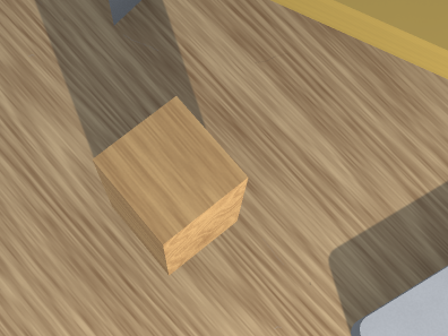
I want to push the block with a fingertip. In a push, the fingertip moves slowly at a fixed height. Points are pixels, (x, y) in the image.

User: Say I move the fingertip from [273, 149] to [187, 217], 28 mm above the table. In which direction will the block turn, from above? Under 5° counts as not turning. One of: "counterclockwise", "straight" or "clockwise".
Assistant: clockwise
